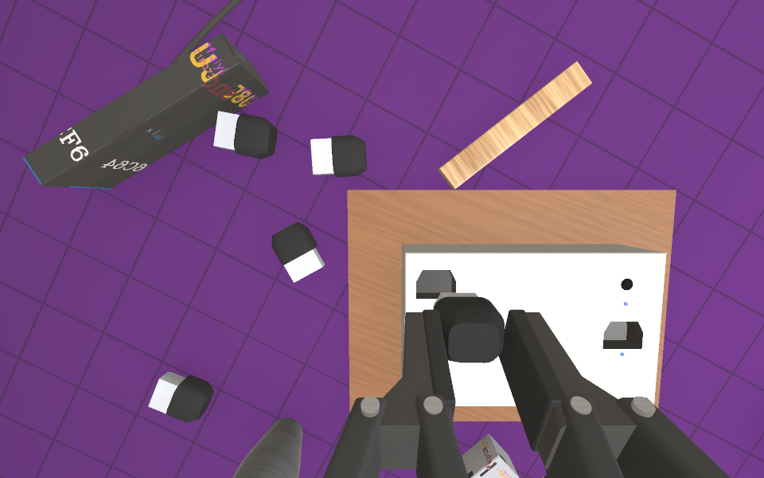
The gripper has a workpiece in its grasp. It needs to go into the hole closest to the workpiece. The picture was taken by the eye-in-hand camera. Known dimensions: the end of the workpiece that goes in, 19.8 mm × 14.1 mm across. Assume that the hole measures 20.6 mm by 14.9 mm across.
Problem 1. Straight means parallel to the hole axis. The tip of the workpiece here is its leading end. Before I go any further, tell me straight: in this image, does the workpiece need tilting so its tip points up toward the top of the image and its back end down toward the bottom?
No
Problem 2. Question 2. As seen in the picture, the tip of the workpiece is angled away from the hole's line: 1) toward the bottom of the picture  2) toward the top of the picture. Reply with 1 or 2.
2
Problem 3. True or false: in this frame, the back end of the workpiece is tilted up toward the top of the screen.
False
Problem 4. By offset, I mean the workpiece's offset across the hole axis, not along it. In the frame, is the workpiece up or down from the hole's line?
It's down from the line in the frame.
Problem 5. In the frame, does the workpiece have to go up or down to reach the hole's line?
It has to go up in the frame.
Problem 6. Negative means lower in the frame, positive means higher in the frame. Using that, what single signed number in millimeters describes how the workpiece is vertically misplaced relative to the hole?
-1.4 mm
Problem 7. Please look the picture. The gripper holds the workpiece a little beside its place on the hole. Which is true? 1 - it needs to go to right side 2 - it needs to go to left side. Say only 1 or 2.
2
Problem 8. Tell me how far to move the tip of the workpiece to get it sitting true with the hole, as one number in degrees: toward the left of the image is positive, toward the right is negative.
2°
